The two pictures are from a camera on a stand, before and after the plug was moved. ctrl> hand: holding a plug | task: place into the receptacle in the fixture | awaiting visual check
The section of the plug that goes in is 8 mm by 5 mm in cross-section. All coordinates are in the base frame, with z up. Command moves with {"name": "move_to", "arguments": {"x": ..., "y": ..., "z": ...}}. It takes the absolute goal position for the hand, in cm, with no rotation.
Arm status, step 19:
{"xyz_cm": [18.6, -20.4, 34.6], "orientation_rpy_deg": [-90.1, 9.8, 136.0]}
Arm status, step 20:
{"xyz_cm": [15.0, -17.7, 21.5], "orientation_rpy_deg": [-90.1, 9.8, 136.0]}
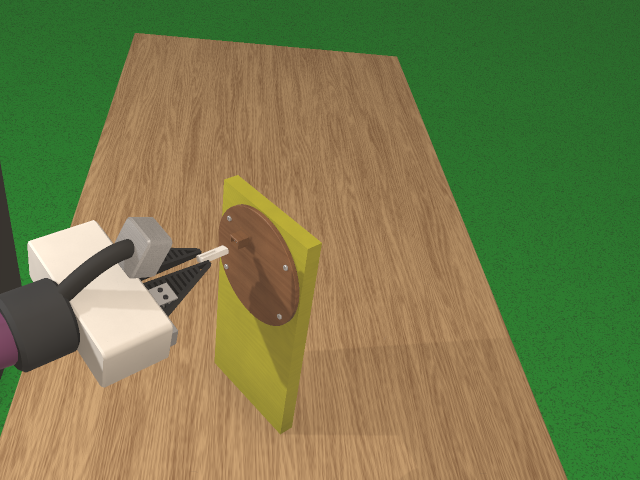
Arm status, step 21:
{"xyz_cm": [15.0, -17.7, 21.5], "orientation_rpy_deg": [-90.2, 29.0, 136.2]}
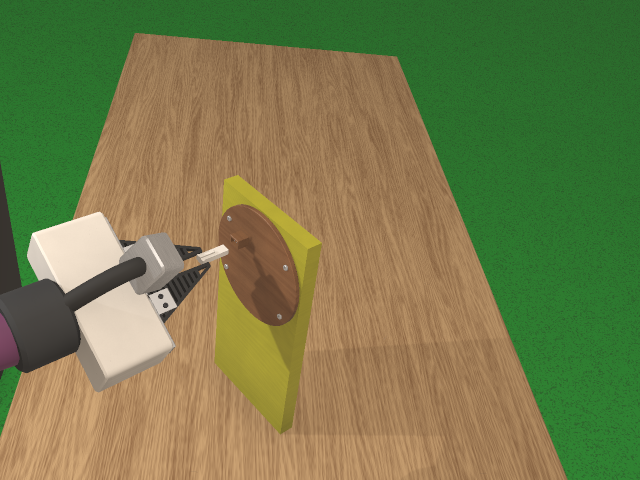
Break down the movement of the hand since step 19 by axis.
[-3.6, 2.7, -13.1]

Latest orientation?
[-90.2, 29.0, 136.2]
